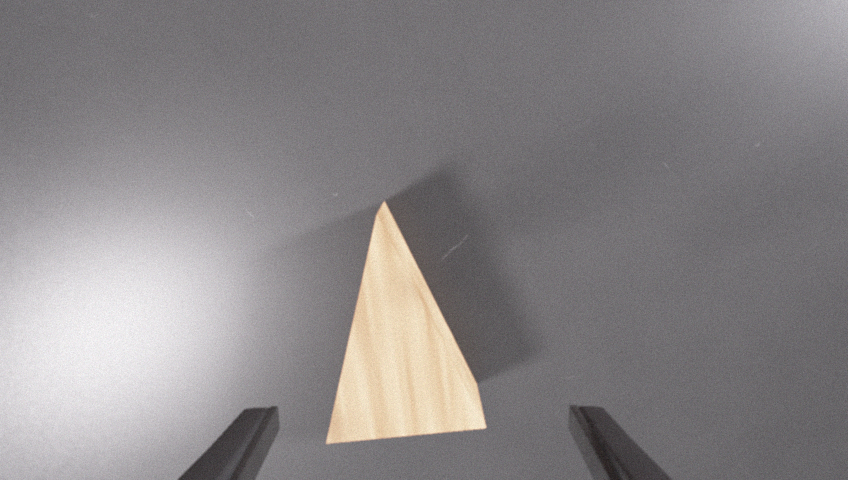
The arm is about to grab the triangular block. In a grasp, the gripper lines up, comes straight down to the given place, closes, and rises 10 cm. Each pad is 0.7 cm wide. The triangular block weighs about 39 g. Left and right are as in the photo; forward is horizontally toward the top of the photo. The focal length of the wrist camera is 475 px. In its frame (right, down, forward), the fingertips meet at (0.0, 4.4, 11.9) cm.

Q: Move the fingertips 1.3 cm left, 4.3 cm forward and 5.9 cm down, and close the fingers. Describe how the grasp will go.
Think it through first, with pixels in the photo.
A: Open fingertips: (283, 210) and (487, 210)
Their height above the table: 1.1 cm
Way in: clear.
The fingers overlap it by 1.9 cm from their tips.
Width at the pads: 0.2 cm
Once gripped, the pads press on it about 20° from head-on.
Weight: about 39 g
Center of mass: (399, 347), 5.0 cm horizontally from the middle of where it's gripped
The pads can hold that.
Answer: It's held firmly, and lifts cleanly.
